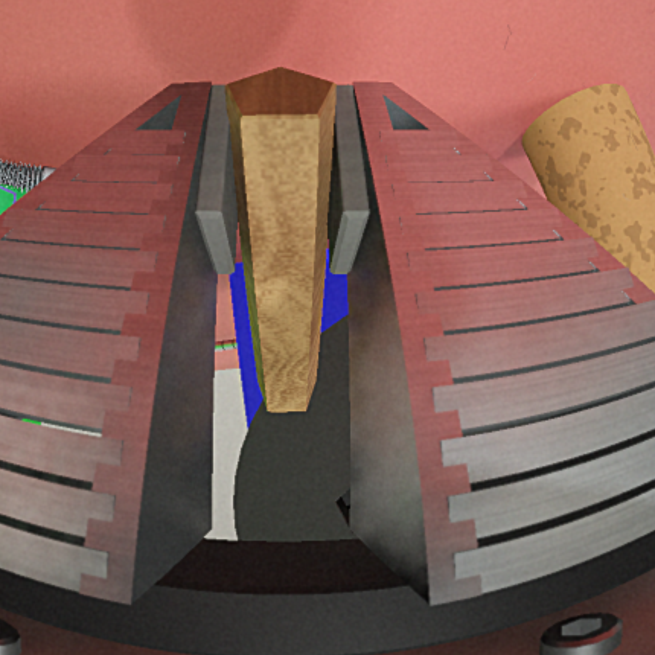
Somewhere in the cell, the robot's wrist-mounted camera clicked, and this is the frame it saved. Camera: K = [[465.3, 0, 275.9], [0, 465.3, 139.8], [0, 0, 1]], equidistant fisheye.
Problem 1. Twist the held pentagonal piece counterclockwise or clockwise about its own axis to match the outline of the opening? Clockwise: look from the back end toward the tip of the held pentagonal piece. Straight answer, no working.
Counterclockwise
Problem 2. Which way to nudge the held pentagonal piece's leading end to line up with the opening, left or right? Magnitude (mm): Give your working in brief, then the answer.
Tip at [286, 389], opening at [369, 505]
Gap along the axis ≈ 7.7 mm
Pushed straight in, it lands at [289, 389]
Its miss has a component of 79.7 px left
Scale that way ≈ 5.03 px/mm
Offset = 79.7 / 5.03 = 15.8 mm
=> 15.8 mm right
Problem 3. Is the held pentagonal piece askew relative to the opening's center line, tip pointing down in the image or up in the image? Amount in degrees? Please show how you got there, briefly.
Tip at [286, 389]
50 mm back along its center line: [282, 188]
If it were straight, that would be at [249, 393]
The difference has a component of 218.1 px up in the image
At about 10.05 px/mm, that's 218.1 / 10.05 = 21.7 mm
Its back end leans asin(21.7 / 50) = 26° that way, so its tip points down in the image
=> 26° down
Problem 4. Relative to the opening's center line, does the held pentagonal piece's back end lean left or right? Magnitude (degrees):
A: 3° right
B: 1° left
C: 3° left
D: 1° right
A
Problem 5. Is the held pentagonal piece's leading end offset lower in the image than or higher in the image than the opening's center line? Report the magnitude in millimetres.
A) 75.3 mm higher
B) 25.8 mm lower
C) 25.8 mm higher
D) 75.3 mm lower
C
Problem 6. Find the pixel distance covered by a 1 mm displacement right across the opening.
5.0
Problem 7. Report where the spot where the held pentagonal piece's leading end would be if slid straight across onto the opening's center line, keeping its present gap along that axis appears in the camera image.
[373, 514]
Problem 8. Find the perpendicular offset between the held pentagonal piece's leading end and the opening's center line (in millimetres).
30.3
